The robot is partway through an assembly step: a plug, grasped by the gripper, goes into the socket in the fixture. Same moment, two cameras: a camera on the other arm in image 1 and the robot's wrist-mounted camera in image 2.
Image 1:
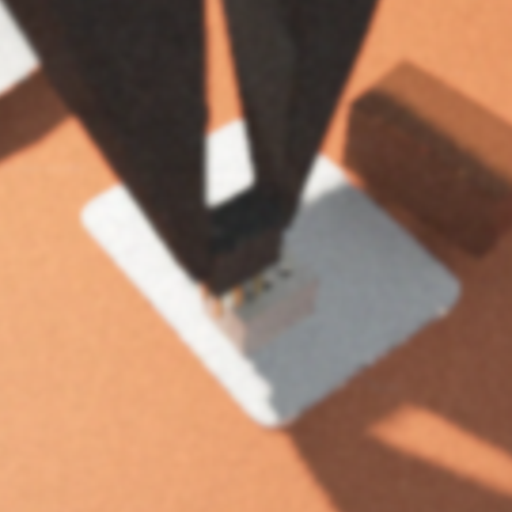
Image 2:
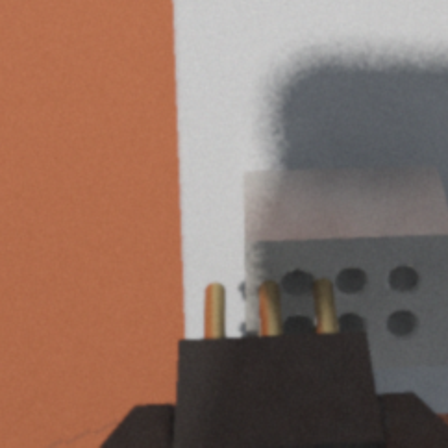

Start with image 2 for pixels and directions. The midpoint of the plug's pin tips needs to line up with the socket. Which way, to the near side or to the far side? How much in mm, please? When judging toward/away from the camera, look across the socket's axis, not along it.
0.6 mm to the far side
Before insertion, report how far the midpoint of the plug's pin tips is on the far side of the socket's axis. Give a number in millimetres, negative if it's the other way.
-0.6
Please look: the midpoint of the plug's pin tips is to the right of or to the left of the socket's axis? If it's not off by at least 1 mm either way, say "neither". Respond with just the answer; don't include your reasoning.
left
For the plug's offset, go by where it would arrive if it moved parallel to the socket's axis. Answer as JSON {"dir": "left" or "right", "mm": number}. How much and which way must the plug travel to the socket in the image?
{"dir": "right", "mm": 7.8}
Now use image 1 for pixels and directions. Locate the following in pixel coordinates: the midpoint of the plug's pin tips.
(230, 294)
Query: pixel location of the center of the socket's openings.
(259, 277)
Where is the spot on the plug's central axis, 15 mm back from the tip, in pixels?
(232, 252)
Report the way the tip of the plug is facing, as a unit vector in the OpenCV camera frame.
[0.00, 0.51, 0.86]
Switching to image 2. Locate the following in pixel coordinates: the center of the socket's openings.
(350, 305)
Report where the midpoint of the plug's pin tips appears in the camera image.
(269, 311)
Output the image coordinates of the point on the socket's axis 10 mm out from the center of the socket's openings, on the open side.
(359, 368)
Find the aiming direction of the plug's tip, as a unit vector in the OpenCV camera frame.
[-0.13, -0.39, 0.91]
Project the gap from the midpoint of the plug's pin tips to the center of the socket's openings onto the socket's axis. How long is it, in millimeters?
0.3 mm
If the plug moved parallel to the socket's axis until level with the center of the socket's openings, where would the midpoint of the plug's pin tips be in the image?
(269, 309)
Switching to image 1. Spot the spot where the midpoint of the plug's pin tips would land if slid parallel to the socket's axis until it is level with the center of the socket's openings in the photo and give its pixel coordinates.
(230, 295)
